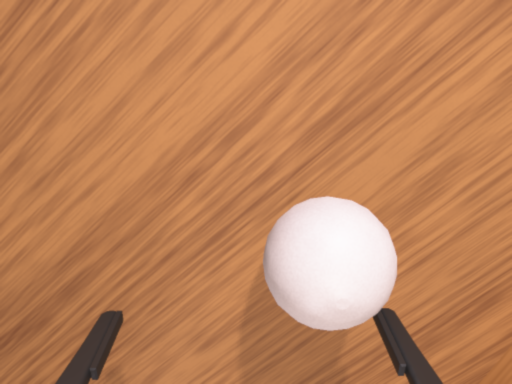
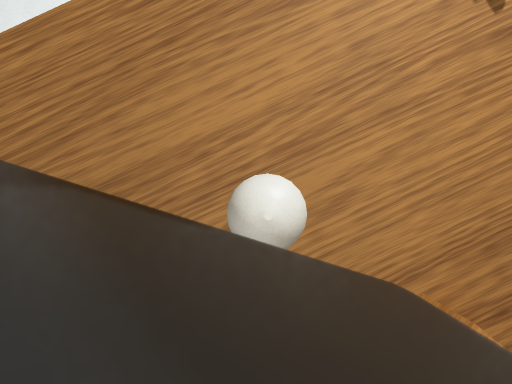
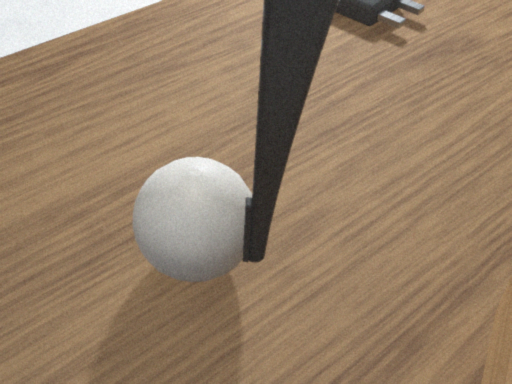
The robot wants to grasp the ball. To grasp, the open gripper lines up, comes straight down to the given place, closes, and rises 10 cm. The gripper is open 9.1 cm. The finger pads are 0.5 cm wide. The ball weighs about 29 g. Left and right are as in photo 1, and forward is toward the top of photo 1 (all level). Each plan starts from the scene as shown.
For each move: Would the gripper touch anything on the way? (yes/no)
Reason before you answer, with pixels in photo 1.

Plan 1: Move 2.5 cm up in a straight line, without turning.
Path of the gripper's tip: [248, 313] to [249, 369]
Height above the table: 2.5 cm to 5.0 cm
Nothing is in the way.
Answer: no

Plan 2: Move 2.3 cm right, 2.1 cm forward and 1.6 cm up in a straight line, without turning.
Path of the gripper's tip: [248, 313] to [324, 292]
Height above the table: 2.5 cm to 4.1 cm
Nothing is in the way.
Answer: no

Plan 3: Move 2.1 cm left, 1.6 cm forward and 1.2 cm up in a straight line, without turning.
Path of the gripper's tip: [248, 313] to [183, 299]
Height above the table: 2.5 cm to 3.7 cm
After 0.4 cm, a finger hits the ball at [368, 306].
Answer: yes
